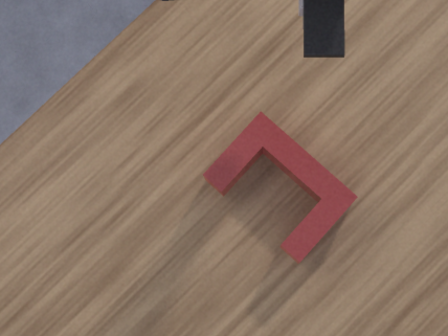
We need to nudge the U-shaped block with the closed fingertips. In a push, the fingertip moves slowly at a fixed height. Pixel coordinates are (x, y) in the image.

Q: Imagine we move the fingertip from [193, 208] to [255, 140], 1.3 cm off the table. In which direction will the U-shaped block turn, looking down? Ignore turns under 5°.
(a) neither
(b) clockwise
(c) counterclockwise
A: b
